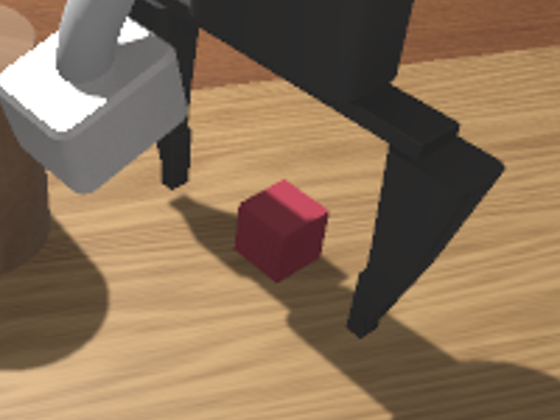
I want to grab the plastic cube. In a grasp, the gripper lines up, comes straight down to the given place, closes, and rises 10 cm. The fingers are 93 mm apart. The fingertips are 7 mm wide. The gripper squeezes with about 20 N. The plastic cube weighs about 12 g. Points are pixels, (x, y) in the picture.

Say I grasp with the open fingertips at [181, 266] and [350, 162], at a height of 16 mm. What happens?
It's held firmly, and lifts cleanly.
